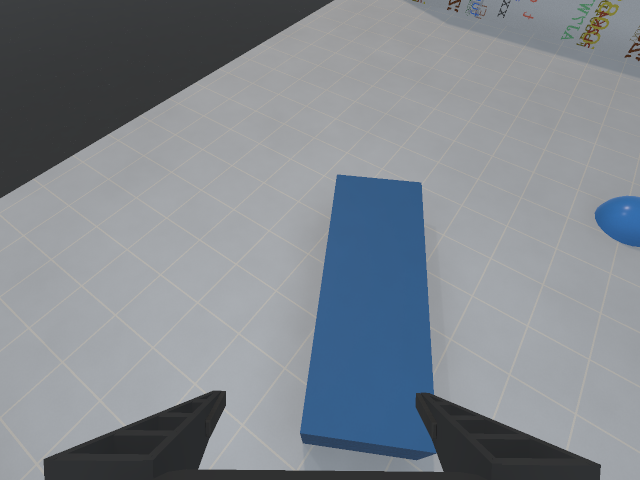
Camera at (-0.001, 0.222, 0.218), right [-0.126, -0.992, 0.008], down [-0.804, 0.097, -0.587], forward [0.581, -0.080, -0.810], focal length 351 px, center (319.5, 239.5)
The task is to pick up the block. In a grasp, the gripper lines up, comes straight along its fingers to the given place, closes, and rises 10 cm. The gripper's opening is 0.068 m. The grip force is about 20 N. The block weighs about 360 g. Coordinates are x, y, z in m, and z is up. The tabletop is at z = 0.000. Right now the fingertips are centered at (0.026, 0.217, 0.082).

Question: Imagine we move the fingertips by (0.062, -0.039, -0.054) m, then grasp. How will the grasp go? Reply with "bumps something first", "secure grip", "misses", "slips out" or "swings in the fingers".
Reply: secure grip
